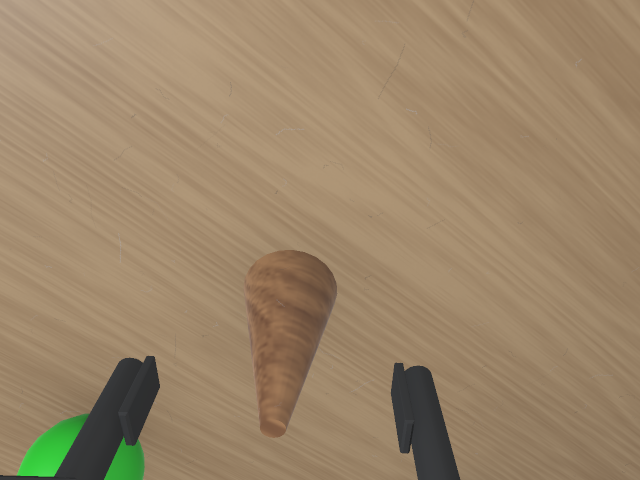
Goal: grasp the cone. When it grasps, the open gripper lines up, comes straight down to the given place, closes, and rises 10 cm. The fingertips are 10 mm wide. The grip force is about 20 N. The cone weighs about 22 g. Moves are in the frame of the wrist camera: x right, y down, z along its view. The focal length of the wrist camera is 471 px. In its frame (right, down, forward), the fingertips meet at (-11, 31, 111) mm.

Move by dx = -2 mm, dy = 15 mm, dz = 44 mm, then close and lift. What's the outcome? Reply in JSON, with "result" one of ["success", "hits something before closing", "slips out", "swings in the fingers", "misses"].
{"result": "success"}

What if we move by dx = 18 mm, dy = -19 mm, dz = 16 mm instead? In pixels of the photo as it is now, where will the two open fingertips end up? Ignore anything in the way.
(243, 283) and (448, 289)

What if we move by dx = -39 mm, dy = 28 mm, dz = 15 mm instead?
(32, 461) and (238, 466)

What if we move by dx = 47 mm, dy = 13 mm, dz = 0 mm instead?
(358, 425) and (592, 431)

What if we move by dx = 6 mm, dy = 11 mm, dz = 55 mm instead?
(230, 357) and (386, 361)

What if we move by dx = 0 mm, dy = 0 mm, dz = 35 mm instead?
(197, 339) and (374, 343)

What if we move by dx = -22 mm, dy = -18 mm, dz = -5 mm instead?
(51, 297) and (297, 303)

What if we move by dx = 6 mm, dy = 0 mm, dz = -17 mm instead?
(161, 394) and (437, 401)
